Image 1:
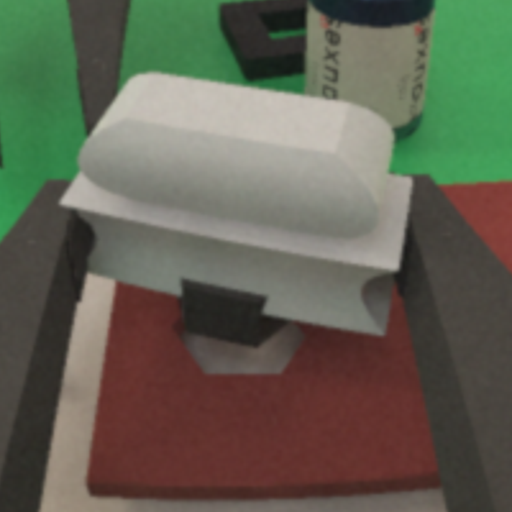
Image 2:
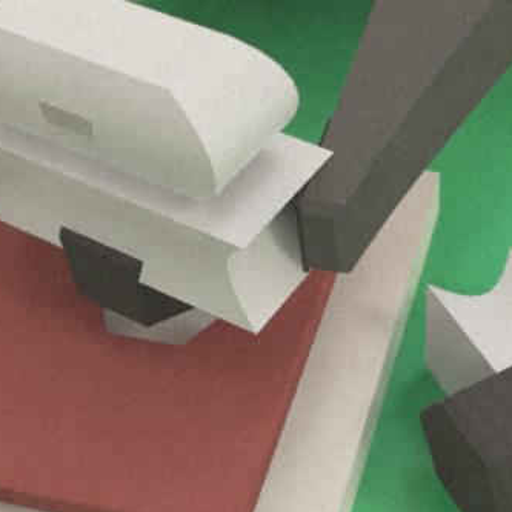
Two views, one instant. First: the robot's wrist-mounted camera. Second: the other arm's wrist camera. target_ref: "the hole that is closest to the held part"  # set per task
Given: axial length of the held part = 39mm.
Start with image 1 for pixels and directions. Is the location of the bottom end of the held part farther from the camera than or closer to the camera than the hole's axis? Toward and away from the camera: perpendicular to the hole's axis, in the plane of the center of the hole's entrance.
farther
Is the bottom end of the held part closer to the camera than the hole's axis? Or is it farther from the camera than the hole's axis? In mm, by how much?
1.9 mm farther
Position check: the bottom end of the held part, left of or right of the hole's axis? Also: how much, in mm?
0.4 mm left
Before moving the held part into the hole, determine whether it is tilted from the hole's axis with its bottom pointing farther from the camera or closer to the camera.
farther
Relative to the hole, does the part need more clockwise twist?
No.
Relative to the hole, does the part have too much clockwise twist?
Yes.
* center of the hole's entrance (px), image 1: [242, 326]
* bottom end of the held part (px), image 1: [239, 296]
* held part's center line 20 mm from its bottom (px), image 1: [238, 211]
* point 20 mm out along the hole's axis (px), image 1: [241, 241]
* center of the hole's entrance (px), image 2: [167, 284]
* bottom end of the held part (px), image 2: [158, 269]
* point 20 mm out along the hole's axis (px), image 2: [139, 185]
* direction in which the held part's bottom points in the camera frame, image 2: [0.02, 0.62, 0.78]
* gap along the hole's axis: 5.6 mm
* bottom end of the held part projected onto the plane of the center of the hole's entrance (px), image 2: [165, 294]
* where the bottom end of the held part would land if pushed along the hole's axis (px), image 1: [239, 318]
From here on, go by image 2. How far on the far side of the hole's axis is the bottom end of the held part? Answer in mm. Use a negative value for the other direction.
-1.8
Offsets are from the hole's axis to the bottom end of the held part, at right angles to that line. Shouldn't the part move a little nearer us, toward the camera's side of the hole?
No
